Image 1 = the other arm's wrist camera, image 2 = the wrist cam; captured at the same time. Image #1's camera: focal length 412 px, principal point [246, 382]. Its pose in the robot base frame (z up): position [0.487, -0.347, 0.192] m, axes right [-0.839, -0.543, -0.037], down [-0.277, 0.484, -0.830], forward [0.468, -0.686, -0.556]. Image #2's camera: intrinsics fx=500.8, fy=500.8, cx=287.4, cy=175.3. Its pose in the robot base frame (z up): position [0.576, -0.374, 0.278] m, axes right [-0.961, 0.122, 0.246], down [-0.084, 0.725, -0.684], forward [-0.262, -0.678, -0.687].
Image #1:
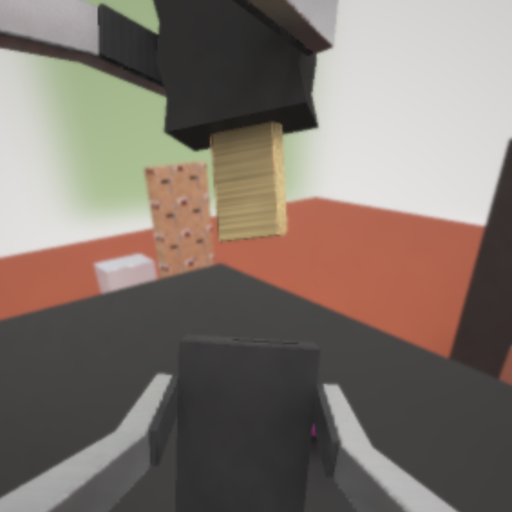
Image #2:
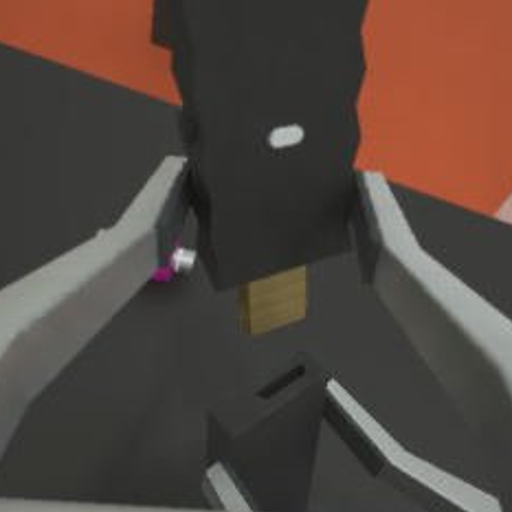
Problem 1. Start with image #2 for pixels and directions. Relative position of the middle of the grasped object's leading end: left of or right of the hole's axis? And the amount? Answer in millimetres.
left, 3.4 mm
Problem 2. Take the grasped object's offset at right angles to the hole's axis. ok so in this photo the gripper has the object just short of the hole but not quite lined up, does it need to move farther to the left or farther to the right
farther to the right
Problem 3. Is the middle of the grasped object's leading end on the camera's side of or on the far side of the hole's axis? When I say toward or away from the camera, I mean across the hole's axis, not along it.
camera's side
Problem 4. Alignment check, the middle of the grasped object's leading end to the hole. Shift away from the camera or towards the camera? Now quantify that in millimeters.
away, 4.4 mm
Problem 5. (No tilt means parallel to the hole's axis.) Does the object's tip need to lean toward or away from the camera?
It needs to lean toward the camera.
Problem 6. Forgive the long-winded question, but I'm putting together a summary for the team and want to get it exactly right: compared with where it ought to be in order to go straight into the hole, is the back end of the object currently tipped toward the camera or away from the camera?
Toward
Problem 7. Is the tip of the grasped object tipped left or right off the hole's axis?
right
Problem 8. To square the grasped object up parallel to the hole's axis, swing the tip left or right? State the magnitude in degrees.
left, 5°
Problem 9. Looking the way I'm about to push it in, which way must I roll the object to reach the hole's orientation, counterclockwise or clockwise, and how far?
Counterclockwise, 18°.
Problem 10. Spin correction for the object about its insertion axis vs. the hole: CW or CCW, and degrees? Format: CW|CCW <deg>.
CCW 18
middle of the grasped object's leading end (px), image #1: [250, 238]
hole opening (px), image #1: [265, 341]
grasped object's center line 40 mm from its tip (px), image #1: [237, 48]
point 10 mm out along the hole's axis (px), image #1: [268, 302]
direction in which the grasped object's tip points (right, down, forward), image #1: [0.07, 0.97, 0.23]
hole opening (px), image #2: [283, 381]
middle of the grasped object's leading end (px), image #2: [276, 322]
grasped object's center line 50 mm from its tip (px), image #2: [270, 146]
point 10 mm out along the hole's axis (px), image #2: [286, 355]
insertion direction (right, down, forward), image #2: [-0.08, 0.90, 0.44]
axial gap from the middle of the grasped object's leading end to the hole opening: 25.2 mm
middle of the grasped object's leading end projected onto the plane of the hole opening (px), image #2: [269, 393]
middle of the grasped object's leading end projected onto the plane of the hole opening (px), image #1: [244, 340]
